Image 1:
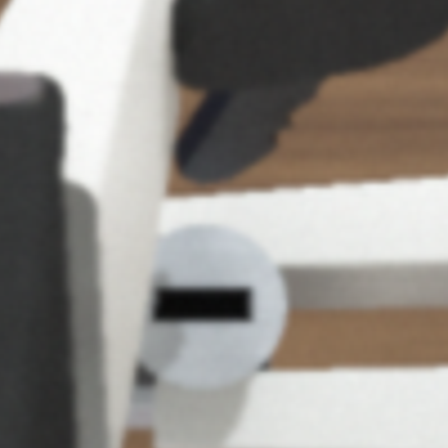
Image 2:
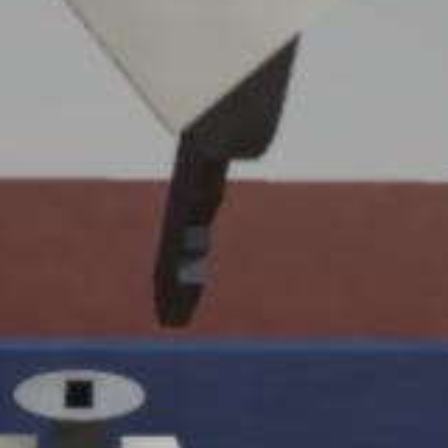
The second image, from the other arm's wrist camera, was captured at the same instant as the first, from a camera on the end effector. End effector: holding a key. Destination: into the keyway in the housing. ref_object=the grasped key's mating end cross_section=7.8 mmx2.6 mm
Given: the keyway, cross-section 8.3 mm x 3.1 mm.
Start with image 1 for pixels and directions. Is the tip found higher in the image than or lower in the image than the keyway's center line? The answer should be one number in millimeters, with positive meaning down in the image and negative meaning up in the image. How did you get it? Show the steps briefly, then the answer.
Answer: Tip at (211, 168), keyway at (203, 304)
Gap along the axis ≈ 8.3 mm
Pushed straight in, it lands at (207, 195)
Its miss has a component of 109.4 px up in the image
Scale that way ≈ 11.71 px/mm
Offset = 109.4 / 11.71 = 9.3 mm
Answer: -9.3
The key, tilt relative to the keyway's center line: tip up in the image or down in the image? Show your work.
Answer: Tip at (211, 168)
30 mm back along its center line: (324, 5)
If it were straight, that would be at (228, 47)
The difference has a component of 50.7 px up in the image
At about 13.65 px/mm, that's 50.7 / 13.65 = 3.7 mm
Its rear end leans asin(3.7 / 30) = 7° that way, so its tip points down in the image
Answer: Down
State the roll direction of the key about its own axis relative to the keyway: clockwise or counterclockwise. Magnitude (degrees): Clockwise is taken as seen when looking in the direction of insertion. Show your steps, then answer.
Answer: Across its tip, its midline runs from (207, 154) to (215, 183)
Matched to the keyway, that would run from (211, 153) to (211, 183)
So it's rolled about 15° counterclockwise
Answer: Counterclockwise, 15°
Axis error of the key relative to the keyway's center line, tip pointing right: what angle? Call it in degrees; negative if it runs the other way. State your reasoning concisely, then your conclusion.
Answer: Tip at (211, 168)
30 mm back along its center line: (324, 5)
If it were straight, that would be at (228, 47)
The difference has a component of 96.6 px right
At about 14.46 px/mm, that's 96.6 / 14.46 = 6.7 mm
Its rear end leans asin(6.7 / 30) = 13° that way, so its tip points left
Answer: -13
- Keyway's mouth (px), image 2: (79, 394)
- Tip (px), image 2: (170, 321)
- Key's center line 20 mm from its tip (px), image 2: (206, 141)
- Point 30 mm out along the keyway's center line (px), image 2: (81, 105)
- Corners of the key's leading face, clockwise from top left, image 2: (155, 315), (179, 315), (185, 327), (161, 327)
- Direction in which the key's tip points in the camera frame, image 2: [-0.14, 0.78, 0.61]
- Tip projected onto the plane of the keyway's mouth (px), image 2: (167, 396)
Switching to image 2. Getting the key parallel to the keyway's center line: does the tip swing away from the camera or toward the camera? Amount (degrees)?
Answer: Toward, 13°
